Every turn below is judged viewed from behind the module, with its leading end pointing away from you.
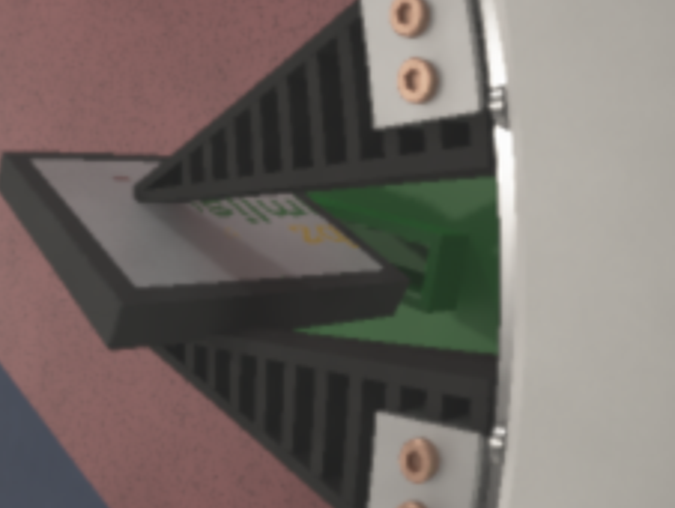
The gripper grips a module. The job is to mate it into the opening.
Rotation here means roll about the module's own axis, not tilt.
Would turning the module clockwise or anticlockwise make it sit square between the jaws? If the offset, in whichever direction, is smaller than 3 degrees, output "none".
anticlockwise
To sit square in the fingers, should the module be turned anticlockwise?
yes
